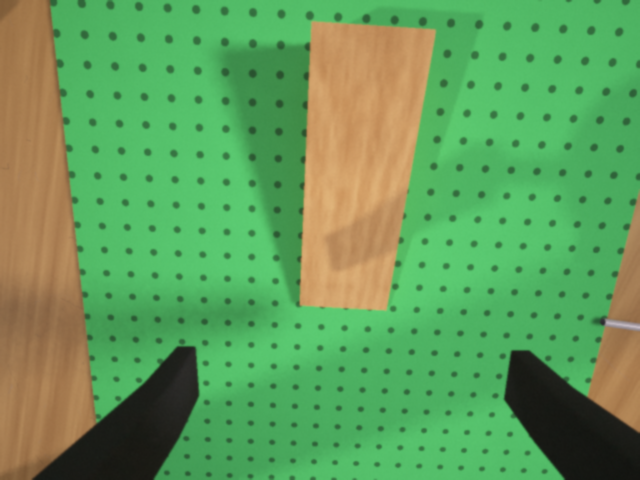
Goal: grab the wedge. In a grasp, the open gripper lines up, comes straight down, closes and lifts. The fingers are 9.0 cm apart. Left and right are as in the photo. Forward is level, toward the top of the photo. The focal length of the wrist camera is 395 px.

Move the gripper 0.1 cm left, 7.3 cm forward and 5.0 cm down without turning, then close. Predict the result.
It's held firmly, and lifts cleanly.

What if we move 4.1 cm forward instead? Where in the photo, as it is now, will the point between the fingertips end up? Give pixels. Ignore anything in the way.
(355, 235)

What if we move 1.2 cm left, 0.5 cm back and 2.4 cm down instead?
(311, 347)

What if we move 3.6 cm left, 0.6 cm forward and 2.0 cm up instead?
(206, 399)

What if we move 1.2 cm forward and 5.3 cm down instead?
(343, 274)
